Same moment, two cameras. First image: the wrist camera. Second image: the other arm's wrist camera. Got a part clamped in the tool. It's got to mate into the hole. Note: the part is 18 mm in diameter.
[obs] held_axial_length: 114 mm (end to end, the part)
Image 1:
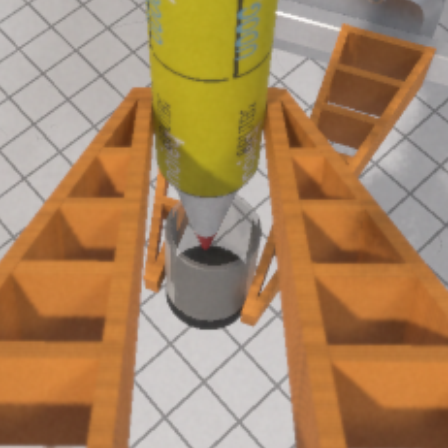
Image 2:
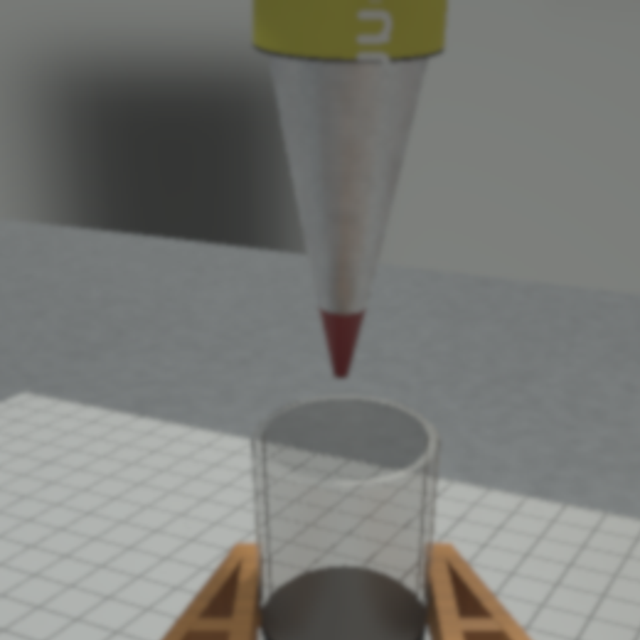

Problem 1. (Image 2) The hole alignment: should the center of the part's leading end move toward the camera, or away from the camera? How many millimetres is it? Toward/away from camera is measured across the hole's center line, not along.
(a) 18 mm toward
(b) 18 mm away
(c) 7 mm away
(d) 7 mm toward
d

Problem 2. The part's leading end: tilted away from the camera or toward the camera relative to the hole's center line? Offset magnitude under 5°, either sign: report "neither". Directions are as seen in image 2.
neither
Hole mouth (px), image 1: [213, 227]
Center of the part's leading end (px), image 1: [205, 245]
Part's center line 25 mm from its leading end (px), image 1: [207, 179]
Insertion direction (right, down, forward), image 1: [-0.02, 0.60, 0.80]
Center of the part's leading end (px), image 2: [340, 375]
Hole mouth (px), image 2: [345, 437]
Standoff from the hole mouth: 4 mm
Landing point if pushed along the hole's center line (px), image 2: [340, 407]
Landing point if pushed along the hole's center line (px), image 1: [204, 254]

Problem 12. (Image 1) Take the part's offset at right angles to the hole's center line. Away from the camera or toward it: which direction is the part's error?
Toward the camera.

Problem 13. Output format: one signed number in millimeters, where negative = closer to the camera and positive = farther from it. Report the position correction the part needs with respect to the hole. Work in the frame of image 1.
7

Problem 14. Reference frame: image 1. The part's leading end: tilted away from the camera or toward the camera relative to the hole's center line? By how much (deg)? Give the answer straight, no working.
1° away
